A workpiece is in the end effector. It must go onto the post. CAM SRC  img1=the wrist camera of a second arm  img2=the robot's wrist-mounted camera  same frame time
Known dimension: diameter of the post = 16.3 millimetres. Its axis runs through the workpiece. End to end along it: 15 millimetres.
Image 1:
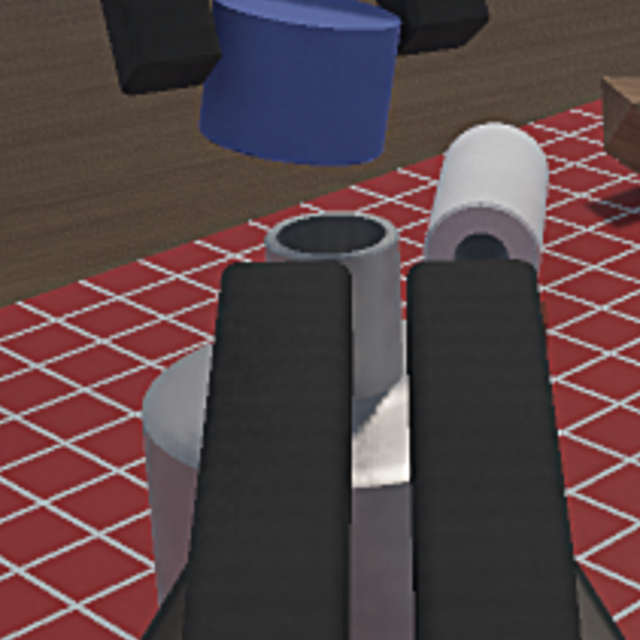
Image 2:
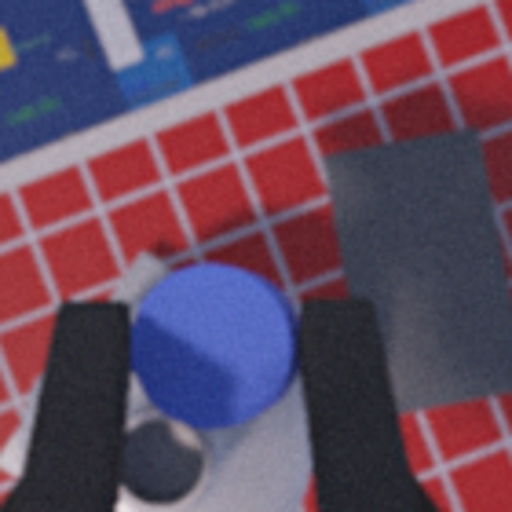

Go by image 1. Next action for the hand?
Tilt the workpiece's tail end 10° to the left and 4° toward the viewer, pivoting on its leading end. Move the workpiece 4 mm to the right and 20 mm away from the viewer. Then push it straight on.
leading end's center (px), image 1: [290, 140]
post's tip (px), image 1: [331, 234]
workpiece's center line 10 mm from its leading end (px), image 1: [302, 49]
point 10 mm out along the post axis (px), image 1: [327, 155]
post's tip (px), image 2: [159, 462]
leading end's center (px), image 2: [230, 345]
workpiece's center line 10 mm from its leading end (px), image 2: [216, 346]
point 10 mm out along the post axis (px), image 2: [156, 469]
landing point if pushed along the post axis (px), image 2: [229, 344]
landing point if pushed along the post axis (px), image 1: [299, 300]
